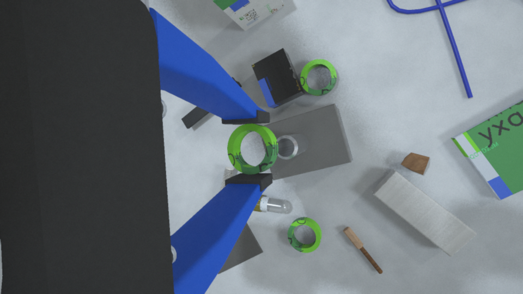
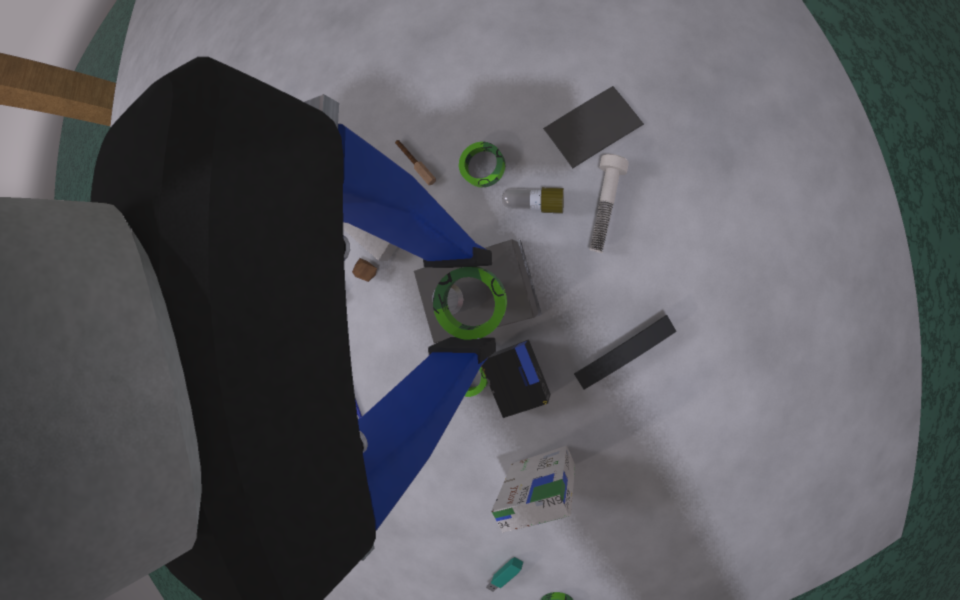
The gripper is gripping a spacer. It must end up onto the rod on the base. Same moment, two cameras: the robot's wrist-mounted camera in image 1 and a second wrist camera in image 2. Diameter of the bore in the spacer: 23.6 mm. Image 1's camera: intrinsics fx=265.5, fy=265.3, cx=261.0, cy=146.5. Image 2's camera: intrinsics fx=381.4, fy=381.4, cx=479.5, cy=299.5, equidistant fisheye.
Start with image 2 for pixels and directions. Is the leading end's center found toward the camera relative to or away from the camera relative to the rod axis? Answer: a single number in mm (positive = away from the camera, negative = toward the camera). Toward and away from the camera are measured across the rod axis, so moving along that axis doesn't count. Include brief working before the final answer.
Image 2: leading end at (472, 301), rod at (446, 299)
Image 1: leading end at (255, 148), rod at (285, 147)
Let g be the gap along the axis, d the offset away from image 2's camera, and s the offset downward in image 2
s ≈ 3.4 mm
In image 2 it looks -11.7 mm out along the axis: 0.35 g + 0.94 d - 0.02 s = -11.7
In image 1 it looks 19.0 mm out along the axis: 0.24 g - 0.97 d - 0.09 s = 19.0
Solving: g = 12.1 mm, d = -16.9 mm
Final answer: -16.9
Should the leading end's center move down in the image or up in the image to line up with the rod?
up
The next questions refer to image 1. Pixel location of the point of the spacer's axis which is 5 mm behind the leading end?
(252, 148)
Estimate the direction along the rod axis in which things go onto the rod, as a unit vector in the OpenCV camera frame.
[0.32, -0.07, 0.95]
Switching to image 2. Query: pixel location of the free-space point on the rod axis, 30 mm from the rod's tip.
(422, 303)
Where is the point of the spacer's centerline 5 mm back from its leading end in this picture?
(470, 302)
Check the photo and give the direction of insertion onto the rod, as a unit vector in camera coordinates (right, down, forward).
[0.26, -0.07, 0.96]
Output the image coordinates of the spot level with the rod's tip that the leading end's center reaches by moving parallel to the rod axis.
(478, 299)
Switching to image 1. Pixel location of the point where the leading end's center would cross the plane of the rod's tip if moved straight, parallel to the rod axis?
(261, 147)
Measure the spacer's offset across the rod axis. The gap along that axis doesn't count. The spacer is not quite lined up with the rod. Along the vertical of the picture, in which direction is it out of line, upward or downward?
Upward
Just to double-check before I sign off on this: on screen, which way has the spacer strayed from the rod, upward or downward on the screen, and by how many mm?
Upward, 4.2 mm
